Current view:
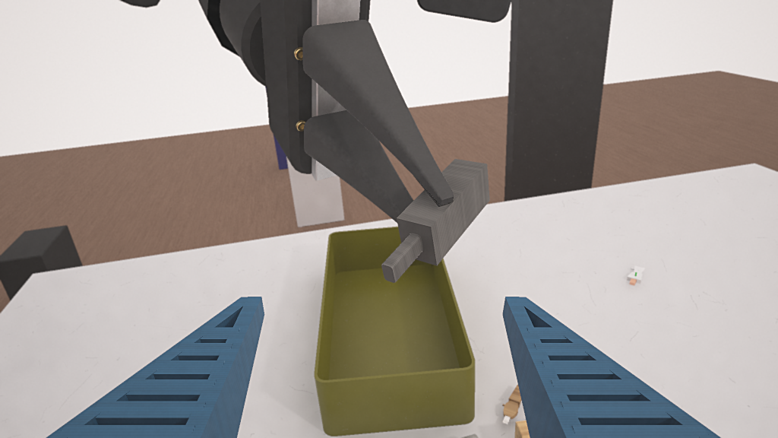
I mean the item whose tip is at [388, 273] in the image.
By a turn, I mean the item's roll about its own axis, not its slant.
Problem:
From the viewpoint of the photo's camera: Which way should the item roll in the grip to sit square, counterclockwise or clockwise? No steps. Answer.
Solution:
clockwise
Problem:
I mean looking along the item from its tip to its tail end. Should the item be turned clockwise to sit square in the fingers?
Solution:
yes
